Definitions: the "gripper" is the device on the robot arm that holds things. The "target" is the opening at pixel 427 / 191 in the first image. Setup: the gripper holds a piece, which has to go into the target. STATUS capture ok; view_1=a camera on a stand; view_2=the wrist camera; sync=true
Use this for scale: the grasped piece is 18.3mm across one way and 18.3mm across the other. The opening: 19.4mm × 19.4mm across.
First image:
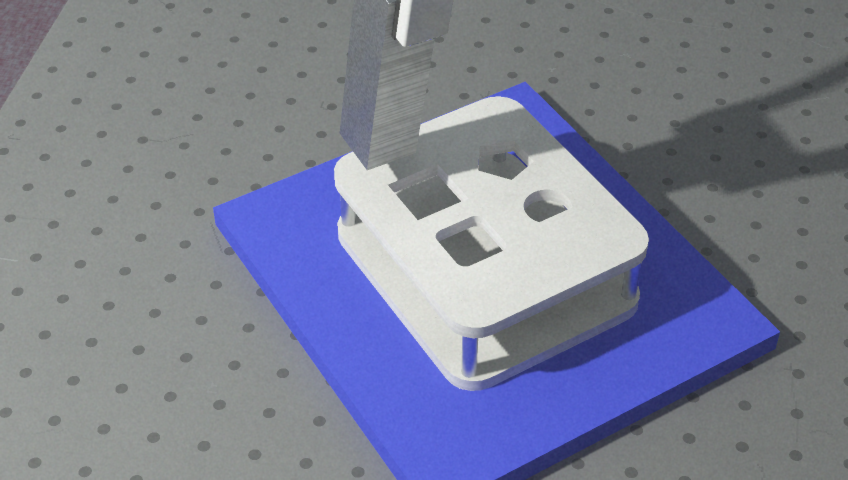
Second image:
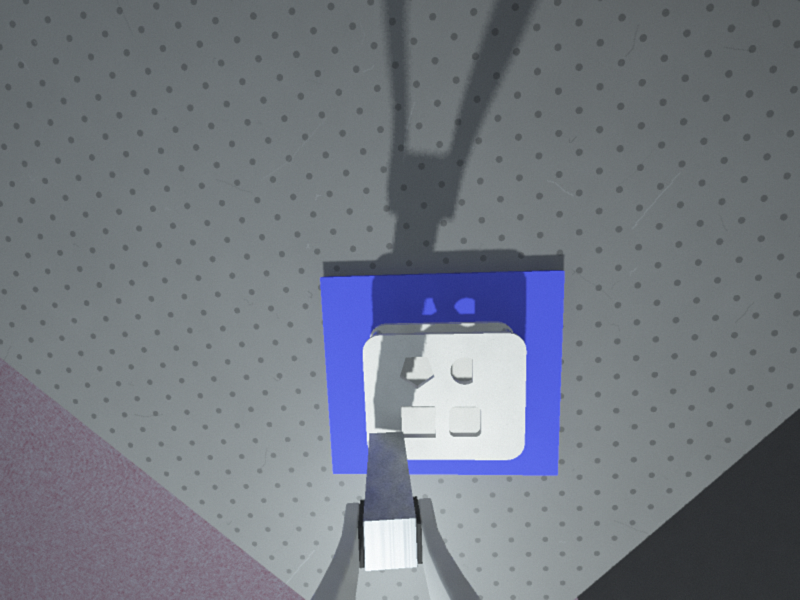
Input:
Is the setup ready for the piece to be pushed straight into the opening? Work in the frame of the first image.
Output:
No. Tilt the piece's tail end 7 deg left and 4 deg farther from the camera, pivoting on its tip. Move the piece 16 mm right and 10 mm closer to the camera. Then push it straight in.

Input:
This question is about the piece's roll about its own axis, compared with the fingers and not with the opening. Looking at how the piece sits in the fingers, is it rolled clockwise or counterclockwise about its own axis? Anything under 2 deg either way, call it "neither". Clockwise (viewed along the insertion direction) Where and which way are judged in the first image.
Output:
neither

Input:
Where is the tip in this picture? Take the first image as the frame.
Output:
(377, 143)

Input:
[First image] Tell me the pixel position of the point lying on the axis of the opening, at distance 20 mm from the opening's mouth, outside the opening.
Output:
(427, 146)

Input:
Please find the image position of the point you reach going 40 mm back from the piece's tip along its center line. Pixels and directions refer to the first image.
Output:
(389, 52)

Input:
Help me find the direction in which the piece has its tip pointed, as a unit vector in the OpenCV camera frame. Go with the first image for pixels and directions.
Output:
[-0.12, 0.64, 0.76]

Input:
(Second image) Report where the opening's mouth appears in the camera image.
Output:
(418, 422)

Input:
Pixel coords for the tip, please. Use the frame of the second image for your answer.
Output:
(386, 448)

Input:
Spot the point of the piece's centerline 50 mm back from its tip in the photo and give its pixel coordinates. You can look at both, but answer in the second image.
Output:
(389, 507)

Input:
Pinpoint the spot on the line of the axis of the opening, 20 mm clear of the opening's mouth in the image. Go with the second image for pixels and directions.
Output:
(417, 440)

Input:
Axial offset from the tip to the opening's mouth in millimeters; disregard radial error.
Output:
12 mm

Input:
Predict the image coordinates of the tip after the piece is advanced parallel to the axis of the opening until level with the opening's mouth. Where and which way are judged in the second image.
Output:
(389, 436)

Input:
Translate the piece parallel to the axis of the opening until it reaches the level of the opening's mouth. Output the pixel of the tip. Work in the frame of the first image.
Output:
(378, 170)

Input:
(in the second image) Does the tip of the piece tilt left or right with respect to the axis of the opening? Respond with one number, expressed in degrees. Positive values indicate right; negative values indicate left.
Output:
-6

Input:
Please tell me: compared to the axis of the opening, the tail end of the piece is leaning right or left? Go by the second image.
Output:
right
